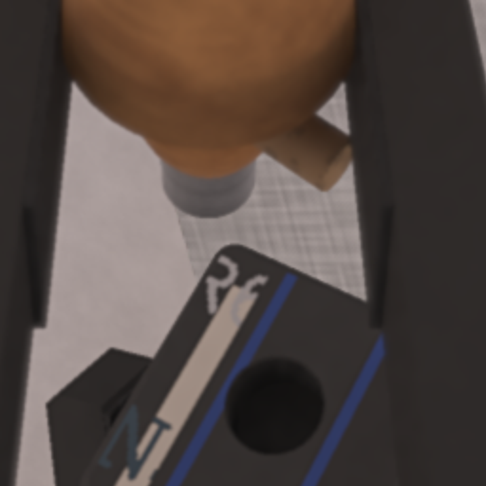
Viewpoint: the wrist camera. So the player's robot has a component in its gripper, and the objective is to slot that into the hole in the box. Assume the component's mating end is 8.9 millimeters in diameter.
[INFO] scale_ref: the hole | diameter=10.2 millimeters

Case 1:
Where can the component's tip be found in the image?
(208,179)
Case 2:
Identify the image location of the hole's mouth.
(274,404)
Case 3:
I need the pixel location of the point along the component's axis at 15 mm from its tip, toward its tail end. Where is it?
(208,92)
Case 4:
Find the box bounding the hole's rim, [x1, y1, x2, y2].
[226, 358, 322, 453]
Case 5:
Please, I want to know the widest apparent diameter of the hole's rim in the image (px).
98
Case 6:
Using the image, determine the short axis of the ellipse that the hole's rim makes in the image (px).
93
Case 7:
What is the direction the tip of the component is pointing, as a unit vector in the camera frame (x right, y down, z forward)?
[-0.01, 0.63, 0.77]
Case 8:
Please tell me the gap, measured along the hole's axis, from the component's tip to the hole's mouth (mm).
28
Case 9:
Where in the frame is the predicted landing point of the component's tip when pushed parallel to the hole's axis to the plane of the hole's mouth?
(254,302)
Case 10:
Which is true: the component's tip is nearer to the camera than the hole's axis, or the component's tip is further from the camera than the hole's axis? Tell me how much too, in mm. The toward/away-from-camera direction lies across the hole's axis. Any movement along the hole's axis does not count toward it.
12 mm further
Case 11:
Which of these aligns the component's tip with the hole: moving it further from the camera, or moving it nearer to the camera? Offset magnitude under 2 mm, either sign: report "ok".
Nearer
